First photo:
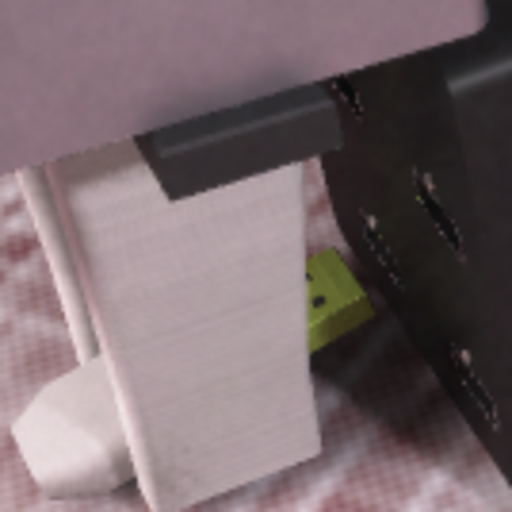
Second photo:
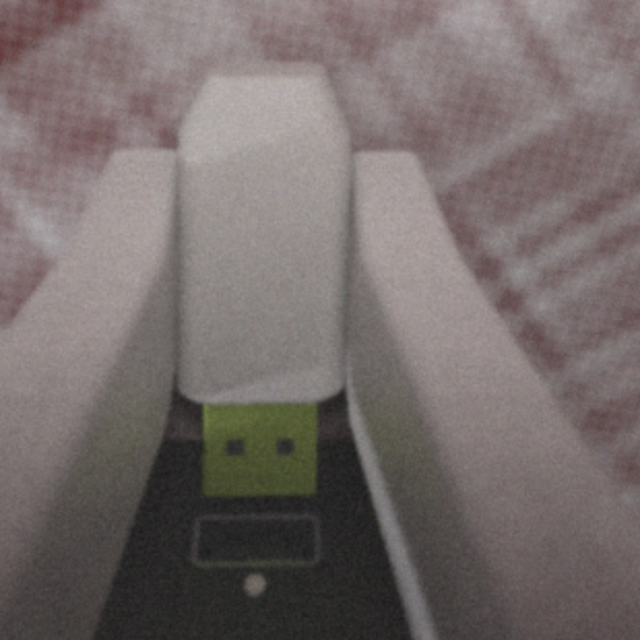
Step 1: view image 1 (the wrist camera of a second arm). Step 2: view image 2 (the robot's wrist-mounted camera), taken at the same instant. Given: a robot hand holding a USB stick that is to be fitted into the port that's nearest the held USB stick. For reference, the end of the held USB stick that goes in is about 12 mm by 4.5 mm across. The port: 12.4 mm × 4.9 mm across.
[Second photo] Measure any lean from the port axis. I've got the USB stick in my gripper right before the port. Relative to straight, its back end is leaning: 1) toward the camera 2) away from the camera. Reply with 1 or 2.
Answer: 2
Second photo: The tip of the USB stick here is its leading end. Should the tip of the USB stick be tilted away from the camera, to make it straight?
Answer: Yes
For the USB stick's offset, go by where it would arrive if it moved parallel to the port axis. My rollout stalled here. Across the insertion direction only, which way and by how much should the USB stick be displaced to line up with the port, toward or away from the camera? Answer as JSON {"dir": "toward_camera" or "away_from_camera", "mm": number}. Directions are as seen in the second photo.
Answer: {"dir": "toward_camera", "mm": 3}
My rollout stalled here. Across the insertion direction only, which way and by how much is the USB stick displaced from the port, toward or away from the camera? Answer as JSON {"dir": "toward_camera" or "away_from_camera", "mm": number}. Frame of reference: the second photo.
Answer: {"dir": "away_from_camera", "mm": 3}
